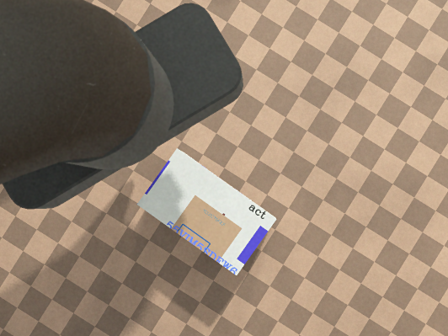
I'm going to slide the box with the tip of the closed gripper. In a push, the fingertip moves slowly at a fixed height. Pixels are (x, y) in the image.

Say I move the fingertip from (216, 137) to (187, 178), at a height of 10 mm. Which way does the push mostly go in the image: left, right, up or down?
down

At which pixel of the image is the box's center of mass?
(209, 211)

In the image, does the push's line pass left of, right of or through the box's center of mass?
Left of it

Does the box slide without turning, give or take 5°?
No
